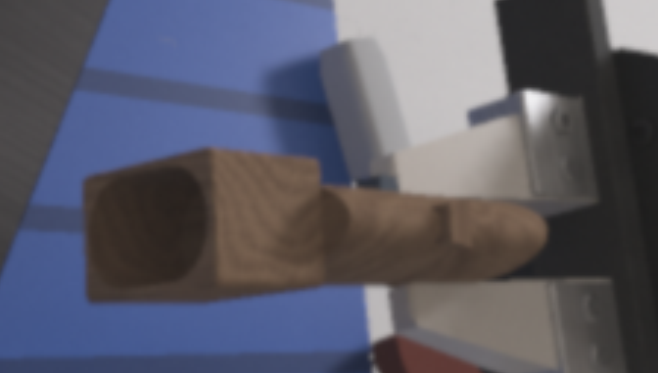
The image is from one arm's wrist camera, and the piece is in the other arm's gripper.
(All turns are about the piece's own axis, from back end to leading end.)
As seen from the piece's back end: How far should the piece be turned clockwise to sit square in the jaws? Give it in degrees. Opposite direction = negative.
+5
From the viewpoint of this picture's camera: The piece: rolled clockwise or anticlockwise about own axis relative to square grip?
Clockwise
